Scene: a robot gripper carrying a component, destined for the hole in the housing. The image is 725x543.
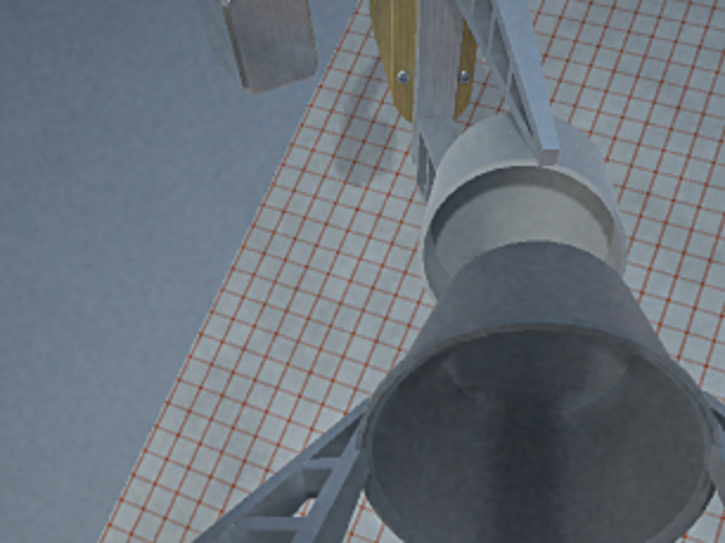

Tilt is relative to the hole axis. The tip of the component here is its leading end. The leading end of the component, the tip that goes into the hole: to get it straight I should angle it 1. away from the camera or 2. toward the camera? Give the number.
2

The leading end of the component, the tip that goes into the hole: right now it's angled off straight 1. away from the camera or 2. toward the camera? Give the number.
1

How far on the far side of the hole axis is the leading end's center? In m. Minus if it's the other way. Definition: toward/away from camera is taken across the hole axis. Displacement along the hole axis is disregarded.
0.0034

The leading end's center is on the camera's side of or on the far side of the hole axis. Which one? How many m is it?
far side, 0.0034 m

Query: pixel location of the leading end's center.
(535, 339)

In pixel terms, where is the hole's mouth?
(521, 264)

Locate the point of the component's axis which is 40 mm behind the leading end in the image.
(535, 453)

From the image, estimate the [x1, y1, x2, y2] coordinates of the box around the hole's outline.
[423, 165, 621, 342]

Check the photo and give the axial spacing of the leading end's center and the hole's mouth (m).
0.0285 m

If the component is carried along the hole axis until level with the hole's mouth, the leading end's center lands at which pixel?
(533, 275)
